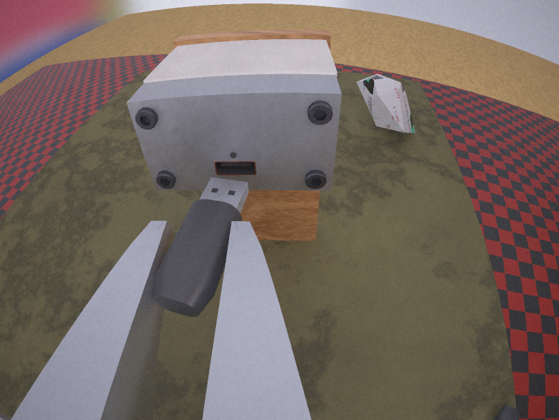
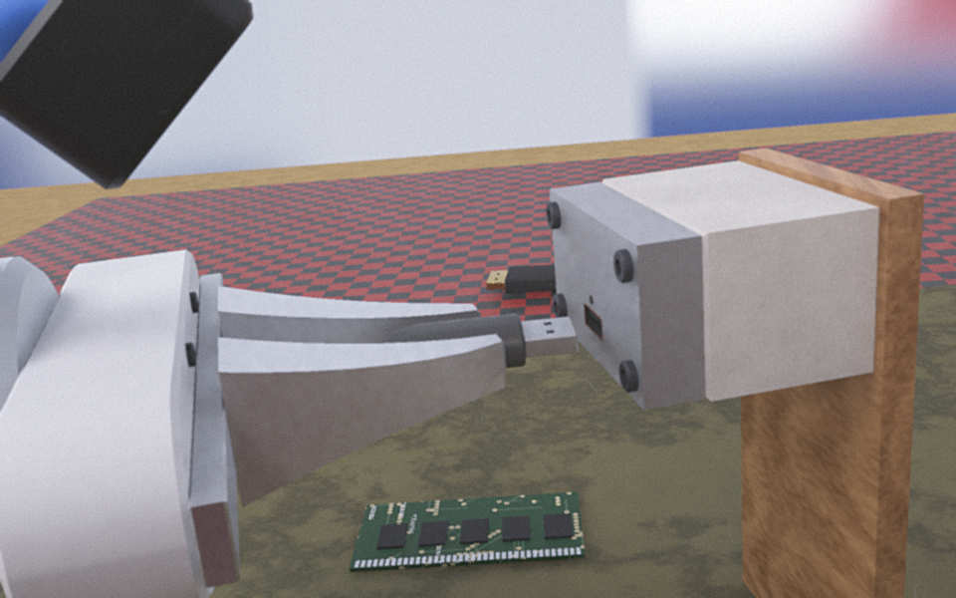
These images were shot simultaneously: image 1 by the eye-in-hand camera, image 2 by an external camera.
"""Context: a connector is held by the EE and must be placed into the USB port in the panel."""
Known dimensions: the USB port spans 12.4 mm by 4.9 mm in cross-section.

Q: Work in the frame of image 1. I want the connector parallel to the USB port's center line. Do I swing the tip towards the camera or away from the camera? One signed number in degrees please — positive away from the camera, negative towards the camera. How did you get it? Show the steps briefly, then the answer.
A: If it were straight, the connector would be seen about 43° from end-on
It's seen about 47° from end-on
Its tail end leans 47 - 43 = 4° away from the camera, so its tip points towards the camera
So: 4

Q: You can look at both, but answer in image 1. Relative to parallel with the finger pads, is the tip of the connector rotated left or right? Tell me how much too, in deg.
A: Right, 12 deg

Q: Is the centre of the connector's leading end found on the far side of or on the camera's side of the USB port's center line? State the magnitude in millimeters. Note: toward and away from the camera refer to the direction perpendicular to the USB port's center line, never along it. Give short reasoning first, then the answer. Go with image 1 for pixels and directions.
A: Image 1: tip at [230, 184], USB port at [235, 168]
Image 2: tip at [574, 334], USB port at [593, 321]
Let g be the gap along the axis, d the offset away from image 1's camera, and s the offset to the right in image 1
s ≈ -0.5 mm
In image 1 it looks 5.2 mm out along the axis: 0.64 g + 0.77 d = 5.2
In image 2 it looks 4.8 mm out along the axis: 0.96 g + 0.17 d - 0.22 s = 4.8
Solving: g = 4.3 mm, d = 3.2 mm
So: Far side, 3.2 mm

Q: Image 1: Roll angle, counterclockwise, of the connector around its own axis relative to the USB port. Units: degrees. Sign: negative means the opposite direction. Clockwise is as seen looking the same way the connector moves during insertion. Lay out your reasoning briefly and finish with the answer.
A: Across its tip, its midline runs from [212, 182] to [248, 187]
Matched to the USB port, that would run from [212, 182] to [248, 186]
So it's rolled about 1° clockwise
So: -1
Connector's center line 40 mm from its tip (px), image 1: [179, 298]
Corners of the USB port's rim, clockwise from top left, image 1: [215, 162], [254, 162], [255, 174], [217, 174]
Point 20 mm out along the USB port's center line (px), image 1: [225, 215]
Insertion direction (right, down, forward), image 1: [0.04, -0.72, 0.69]
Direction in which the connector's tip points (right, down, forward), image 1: [0.20, -0.71, 0.67]
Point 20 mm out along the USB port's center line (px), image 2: [508, 335]
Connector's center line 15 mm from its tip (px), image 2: [509, 340]
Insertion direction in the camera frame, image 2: [0.97, -0.15, 0.17]
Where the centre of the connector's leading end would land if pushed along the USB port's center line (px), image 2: [591, 331]
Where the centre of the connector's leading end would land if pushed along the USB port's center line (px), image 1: [232, 175]
